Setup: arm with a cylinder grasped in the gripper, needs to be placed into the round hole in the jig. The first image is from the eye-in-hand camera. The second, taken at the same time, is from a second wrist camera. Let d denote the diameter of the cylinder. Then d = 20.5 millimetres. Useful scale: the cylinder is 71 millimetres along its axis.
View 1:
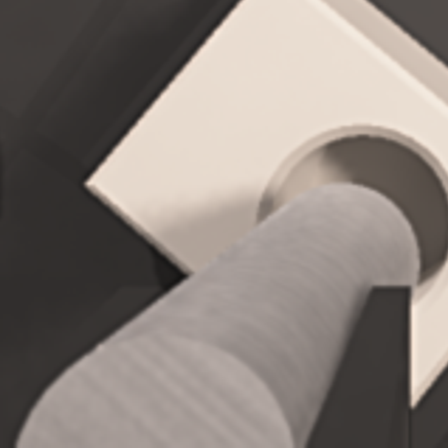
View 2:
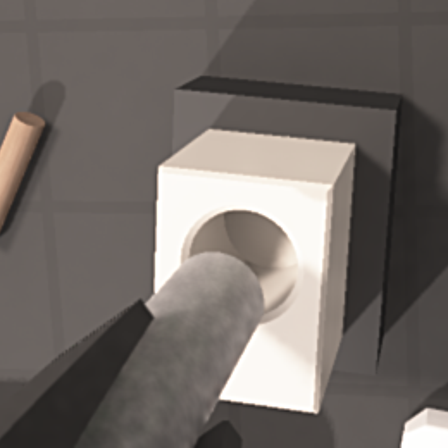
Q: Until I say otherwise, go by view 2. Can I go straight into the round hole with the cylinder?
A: Yes. It's lined up and straight, so slide it straight in.
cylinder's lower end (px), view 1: [337, 266]
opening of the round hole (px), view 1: [359, 230]
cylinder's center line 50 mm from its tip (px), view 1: [232, 391]
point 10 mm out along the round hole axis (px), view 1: [346, 244]
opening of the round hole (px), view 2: [241, 266]
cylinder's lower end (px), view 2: [215, 299]
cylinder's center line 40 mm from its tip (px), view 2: [136, 412]
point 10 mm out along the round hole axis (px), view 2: [228, 284]
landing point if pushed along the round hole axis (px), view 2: [242, 261]
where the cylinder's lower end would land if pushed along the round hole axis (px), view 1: [364, 236]
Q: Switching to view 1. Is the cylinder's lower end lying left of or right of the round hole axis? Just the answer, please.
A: right
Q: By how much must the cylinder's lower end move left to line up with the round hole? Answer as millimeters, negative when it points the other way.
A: 0.8
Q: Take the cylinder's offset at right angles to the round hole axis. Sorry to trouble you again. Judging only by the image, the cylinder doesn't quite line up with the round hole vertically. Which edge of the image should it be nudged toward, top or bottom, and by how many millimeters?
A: Top, 0.9 mm
